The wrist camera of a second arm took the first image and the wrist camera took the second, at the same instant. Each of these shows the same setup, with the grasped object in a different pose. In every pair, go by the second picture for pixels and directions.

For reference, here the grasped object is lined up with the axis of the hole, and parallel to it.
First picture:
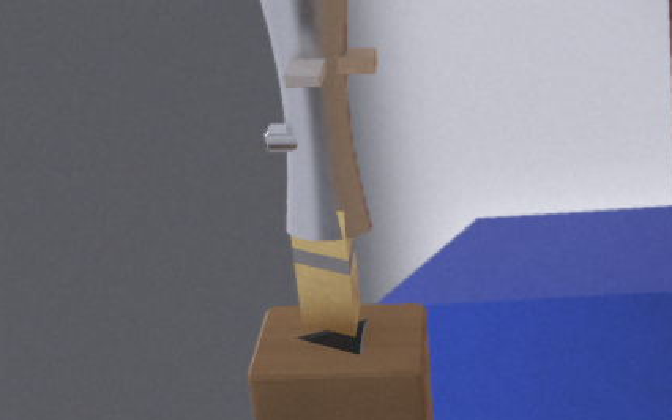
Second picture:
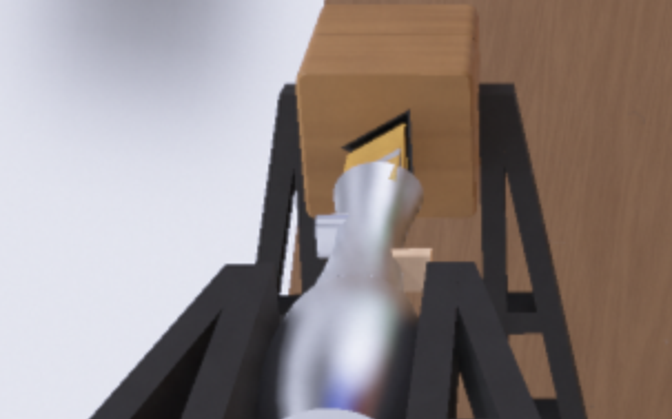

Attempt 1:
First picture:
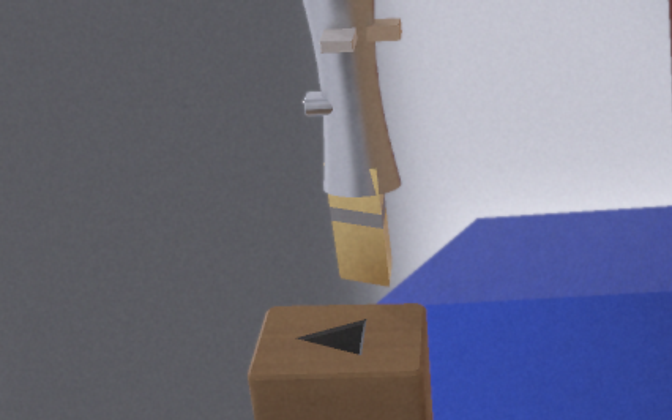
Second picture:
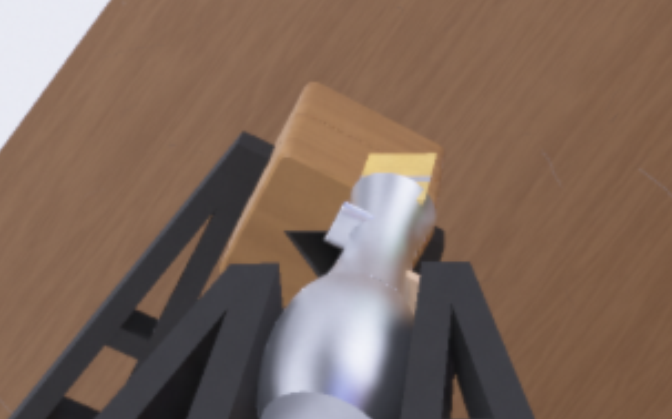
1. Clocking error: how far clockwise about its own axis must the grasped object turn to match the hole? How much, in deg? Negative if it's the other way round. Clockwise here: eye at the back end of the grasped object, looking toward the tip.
0
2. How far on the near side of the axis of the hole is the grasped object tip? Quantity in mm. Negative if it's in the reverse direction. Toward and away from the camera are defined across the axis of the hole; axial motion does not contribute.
12.1
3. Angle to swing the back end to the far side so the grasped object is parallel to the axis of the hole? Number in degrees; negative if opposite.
2
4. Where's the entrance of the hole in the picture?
(326, 251)

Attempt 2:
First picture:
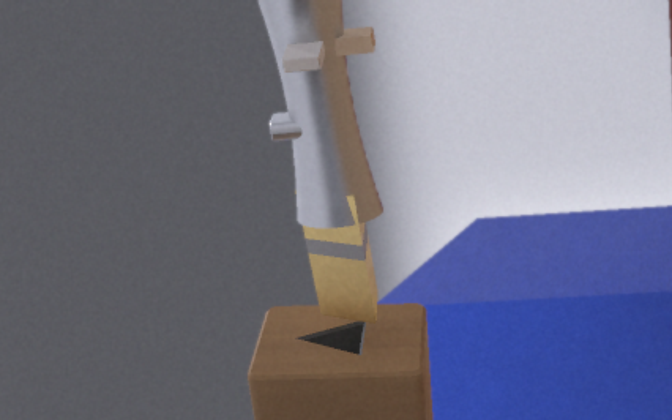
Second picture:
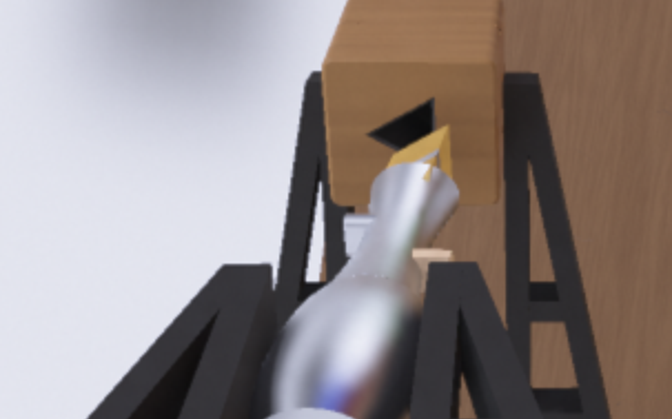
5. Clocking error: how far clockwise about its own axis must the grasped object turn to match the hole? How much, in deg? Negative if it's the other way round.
1
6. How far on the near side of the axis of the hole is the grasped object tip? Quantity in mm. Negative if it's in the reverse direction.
-0.3
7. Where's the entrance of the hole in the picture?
(412, 134)

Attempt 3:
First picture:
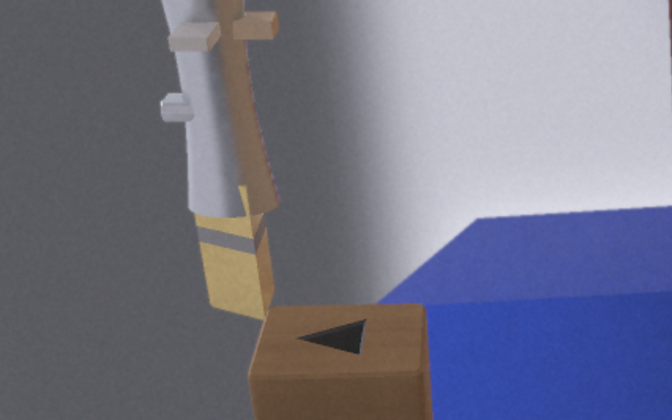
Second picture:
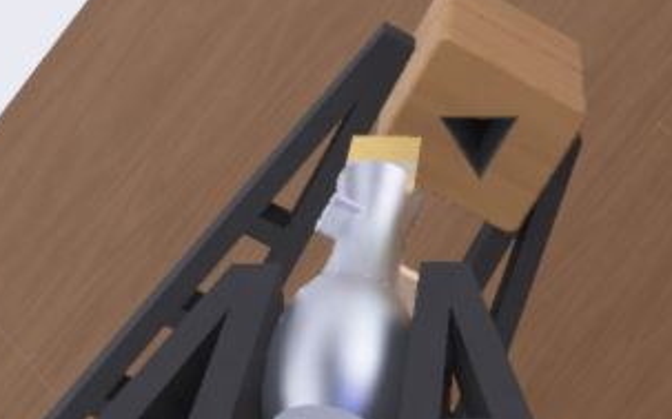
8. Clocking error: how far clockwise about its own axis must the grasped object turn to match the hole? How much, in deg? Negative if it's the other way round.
-1
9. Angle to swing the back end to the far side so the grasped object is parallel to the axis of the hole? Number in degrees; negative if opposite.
0
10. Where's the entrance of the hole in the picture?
(479, 137)

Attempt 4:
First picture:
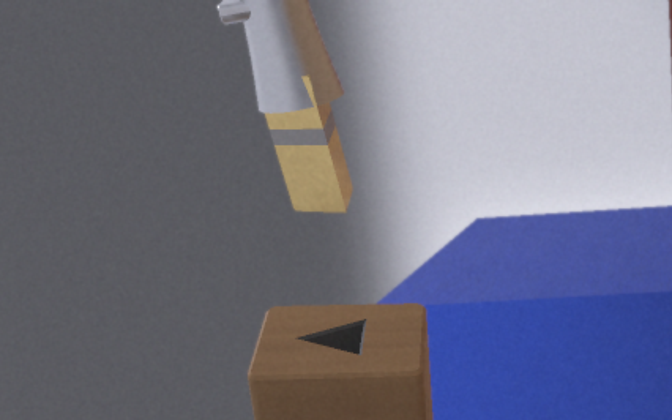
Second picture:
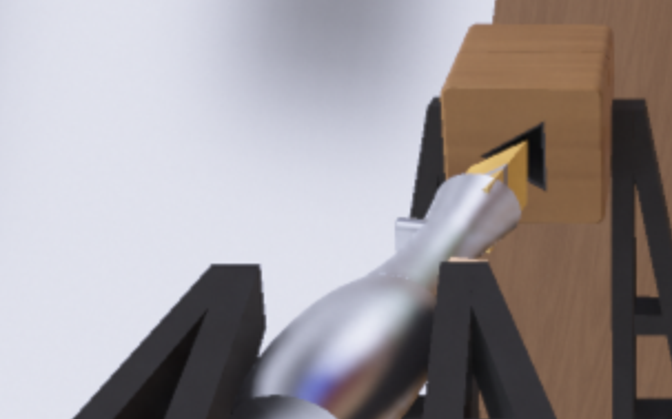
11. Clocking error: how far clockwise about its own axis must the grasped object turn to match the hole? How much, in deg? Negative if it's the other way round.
-1
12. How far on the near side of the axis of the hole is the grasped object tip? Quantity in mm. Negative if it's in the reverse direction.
3.8
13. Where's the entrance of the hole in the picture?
(523, 156)

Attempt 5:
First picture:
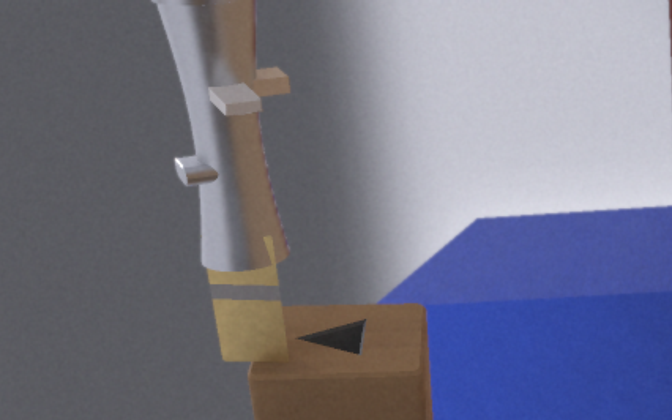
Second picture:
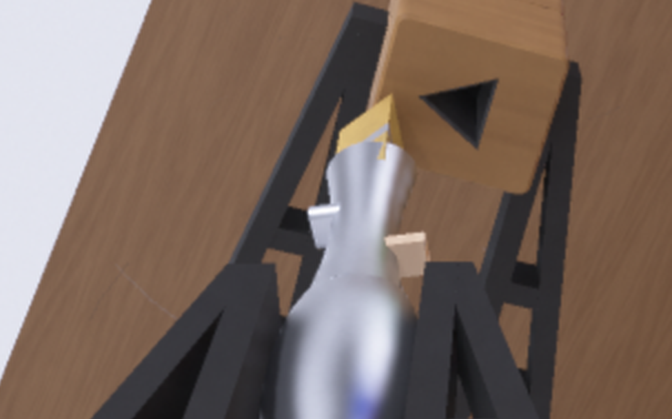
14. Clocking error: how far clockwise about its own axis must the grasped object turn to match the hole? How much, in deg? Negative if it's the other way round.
24
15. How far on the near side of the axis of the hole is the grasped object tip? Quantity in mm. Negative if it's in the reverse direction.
-2.7
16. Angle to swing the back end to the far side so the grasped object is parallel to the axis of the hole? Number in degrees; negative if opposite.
0
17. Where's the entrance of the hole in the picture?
(464, 108)
